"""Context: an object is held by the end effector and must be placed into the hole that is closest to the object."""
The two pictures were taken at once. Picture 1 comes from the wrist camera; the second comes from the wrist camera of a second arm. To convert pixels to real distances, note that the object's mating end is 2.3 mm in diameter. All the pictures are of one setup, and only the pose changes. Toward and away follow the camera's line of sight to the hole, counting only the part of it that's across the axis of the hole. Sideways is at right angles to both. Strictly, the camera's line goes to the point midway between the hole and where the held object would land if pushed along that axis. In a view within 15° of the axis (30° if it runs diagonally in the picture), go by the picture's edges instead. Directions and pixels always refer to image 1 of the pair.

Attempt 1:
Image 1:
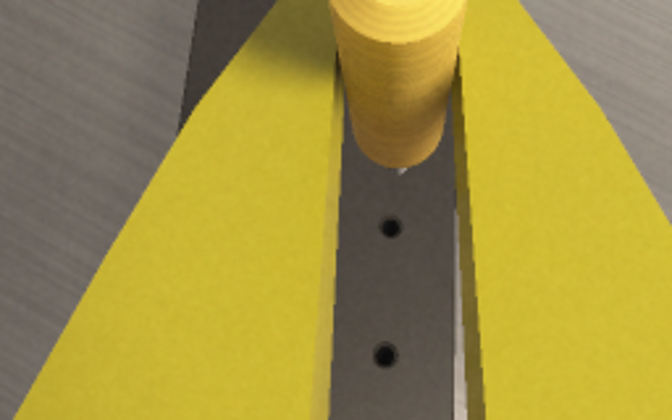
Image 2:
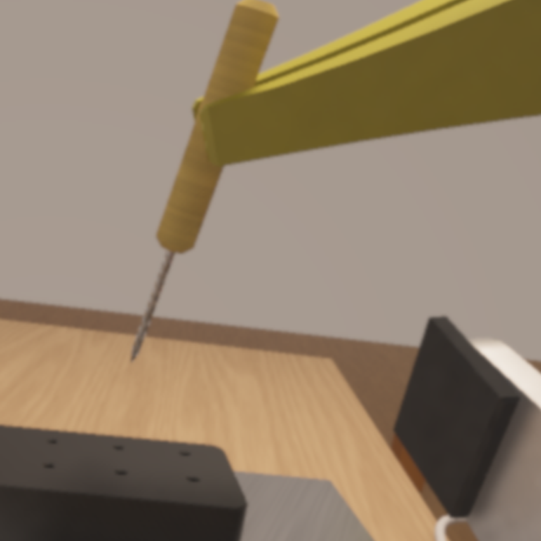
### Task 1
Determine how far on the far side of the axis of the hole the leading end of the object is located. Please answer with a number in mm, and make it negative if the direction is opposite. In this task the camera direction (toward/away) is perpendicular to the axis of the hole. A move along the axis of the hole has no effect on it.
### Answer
-1.2

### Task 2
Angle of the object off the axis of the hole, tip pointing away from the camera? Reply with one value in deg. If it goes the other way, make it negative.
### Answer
13

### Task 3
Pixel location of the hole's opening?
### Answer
(390, 226)

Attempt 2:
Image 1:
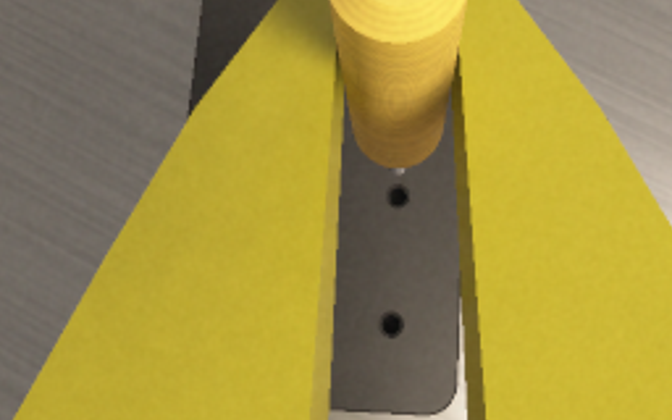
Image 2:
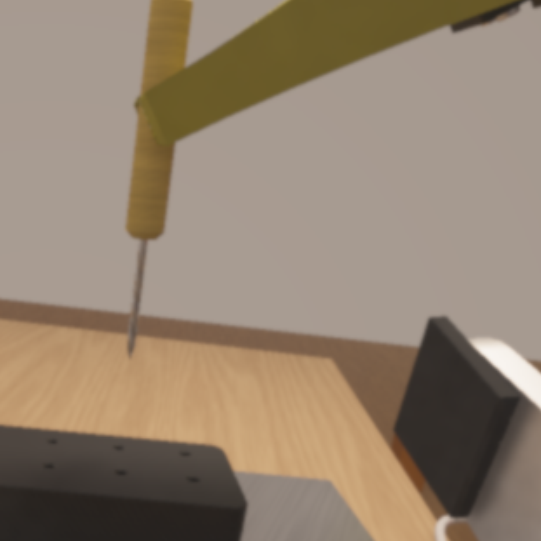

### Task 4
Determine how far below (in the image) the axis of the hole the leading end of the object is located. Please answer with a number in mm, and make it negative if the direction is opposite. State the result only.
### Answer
0.0

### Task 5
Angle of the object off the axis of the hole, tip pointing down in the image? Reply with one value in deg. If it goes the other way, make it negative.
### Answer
0

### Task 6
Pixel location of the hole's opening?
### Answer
(397, 196)
